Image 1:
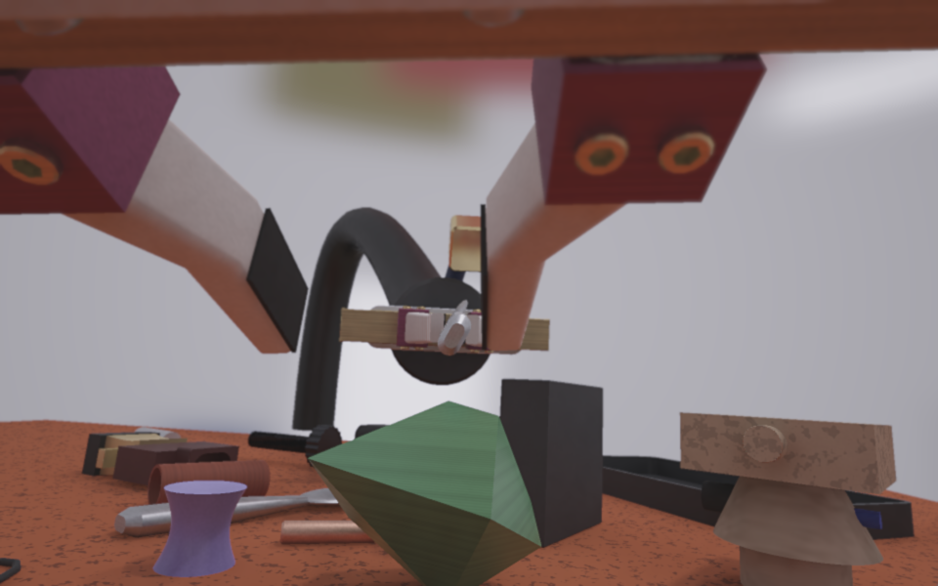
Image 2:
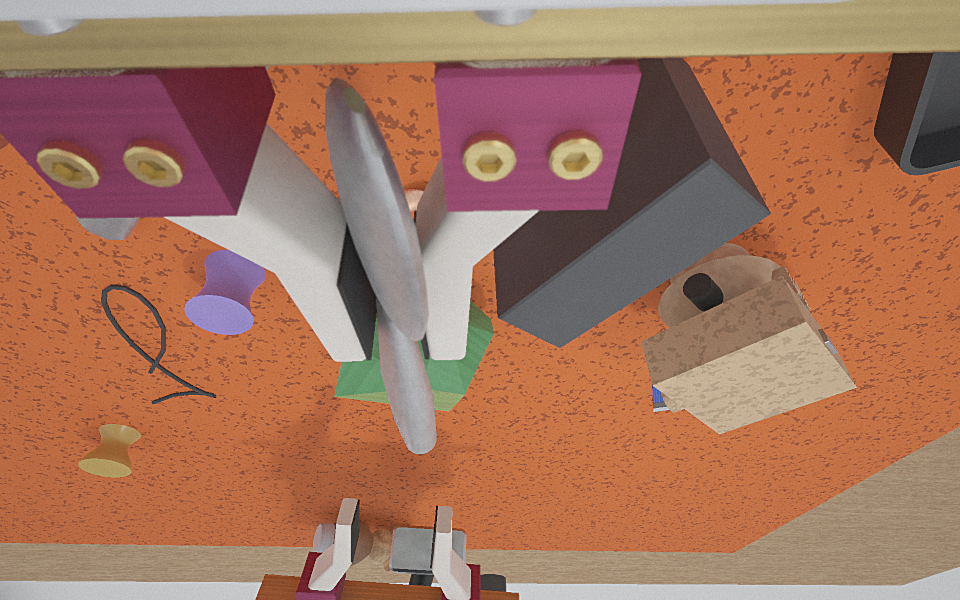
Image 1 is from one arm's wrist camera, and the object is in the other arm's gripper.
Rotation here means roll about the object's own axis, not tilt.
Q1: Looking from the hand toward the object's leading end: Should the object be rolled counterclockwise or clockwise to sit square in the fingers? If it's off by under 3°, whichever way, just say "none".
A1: clockwise
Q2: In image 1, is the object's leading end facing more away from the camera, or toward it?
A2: toward
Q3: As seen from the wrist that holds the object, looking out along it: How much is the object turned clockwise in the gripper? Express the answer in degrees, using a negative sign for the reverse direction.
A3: -27
